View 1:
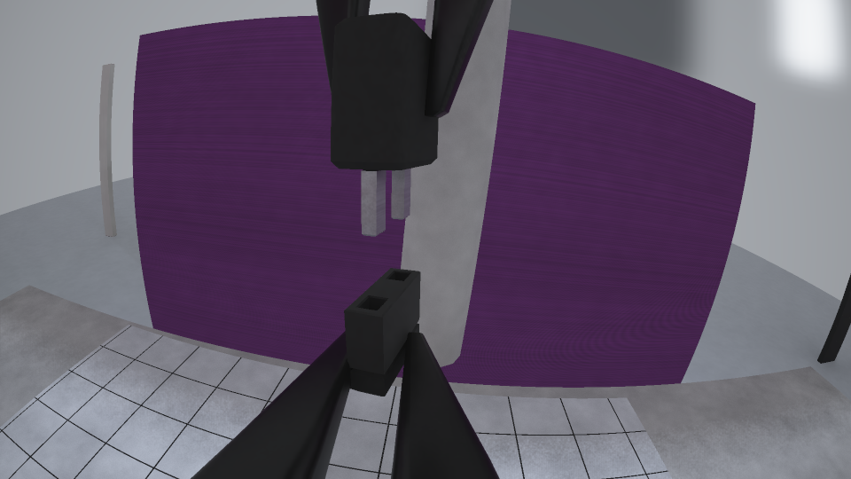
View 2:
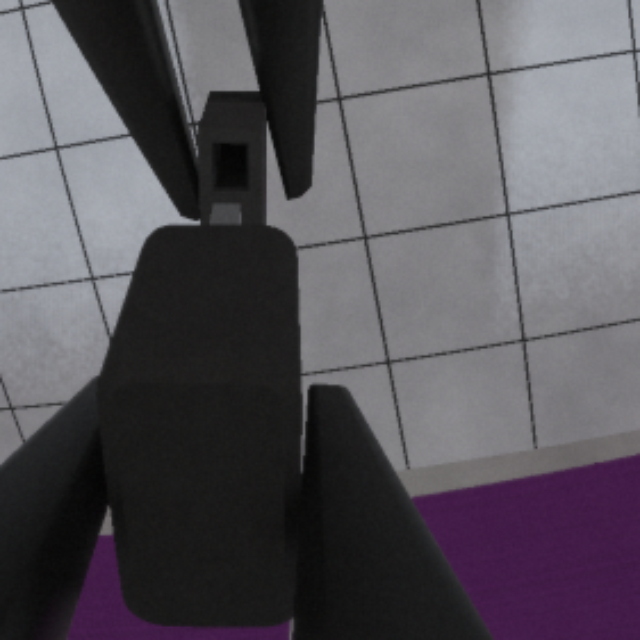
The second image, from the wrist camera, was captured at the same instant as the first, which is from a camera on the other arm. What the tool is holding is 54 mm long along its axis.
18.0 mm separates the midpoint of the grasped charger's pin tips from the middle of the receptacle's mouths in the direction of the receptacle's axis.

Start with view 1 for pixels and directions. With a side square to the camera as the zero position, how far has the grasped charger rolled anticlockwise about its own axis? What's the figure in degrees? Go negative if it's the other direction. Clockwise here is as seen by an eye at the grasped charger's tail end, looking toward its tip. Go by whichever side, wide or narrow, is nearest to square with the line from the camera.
-20
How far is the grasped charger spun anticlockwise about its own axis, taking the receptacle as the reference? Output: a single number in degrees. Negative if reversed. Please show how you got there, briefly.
Across its tip, its midline runs from (381, 224) to (395, 225)
Matched to the receptacle, that would run from (381, 224) to (395, 225)
So it's rolled about 0°
=> 0
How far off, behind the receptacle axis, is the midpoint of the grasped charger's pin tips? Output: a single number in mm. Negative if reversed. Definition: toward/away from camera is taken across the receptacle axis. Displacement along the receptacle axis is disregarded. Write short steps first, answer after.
View 1: tip at (388, 224), receptacle at (386, 287)
View 2: tip at (229, 290), receptacle at (231, 229)
Let g be the gap along the axis, d the offset away from view 1's camera, and s the offset to the right in view 1
s ≈ 0.4 mm
In view 1 it looks 17.6 mm out along the axis: 0.93 g + 0.38 d = 17.6
In view 2 it looks 9.2 mm out along the axis: 0.38 g + 0.81 d + 0.44 s = 9.2
Solving: g = 17.8 mm, d = 2.8 mm
=> 2.8
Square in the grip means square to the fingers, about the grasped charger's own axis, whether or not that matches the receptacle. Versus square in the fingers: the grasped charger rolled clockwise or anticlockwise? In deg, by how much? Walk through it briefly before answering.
Across its tip, its midline runs from (381, 224) to (395, 225)
Square in the fingers, that would run from (381, 224) to (395, 225)
So it's rolled about 0°
=> 0°
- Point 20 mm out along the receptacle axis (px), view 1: (387, 219)
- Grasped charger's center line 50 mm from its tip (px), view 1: (392, 46)
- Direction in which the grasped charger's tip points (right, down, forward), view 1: [-0.03, 0.97, 0.25]
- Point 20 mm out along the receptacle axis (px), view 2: (224, 280)
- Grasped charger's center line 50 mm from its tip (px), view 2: (206, 494)
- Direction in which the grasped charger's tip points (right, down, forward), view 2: [-0.07, -0.31, 0.95]
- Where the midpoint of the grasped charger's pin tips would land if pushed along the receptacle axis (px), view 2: (234, 243)
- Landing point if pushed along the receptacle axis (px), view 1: (388, 284)
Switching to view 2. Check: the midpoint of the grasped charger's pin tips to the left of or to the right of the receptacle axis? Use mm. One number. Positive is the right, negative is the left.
0.8
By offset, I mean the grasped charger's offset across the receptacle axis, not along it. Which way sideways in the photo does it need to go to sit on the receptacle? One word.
left
